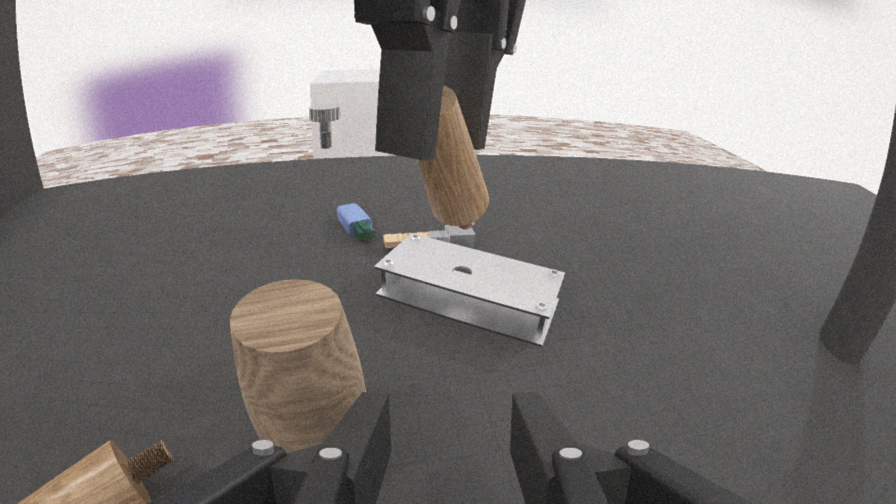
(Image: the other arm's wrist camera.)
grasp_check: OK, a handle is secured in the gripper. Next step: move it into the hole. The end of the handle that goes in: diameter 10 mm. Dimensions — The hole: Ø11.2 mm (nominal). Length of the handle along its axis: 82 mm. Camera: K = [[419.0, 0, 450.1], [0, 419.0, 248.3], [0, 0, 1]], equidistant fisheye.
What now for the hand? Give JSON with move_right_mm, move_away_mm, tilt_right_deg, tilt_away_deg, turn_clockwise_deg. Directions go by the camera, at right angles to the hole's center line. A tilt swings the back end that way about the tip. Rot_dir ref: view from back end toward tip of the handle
{"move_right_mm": 0.1, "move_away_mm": -2.5, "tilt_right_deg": 12, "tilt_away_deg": 32, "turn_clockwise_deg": 0}
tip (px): (466, 221)
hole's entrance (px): (462, 271)
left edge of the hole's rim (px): (452, 270)
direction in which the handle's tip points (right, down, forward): [0.19, 0.48, 0.86]
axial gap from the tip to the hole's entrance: 29.1 mm
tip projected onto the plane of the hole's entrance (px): (462, 269)
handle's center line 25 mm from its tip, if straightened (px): (469, 176)
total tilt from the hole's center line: 34°
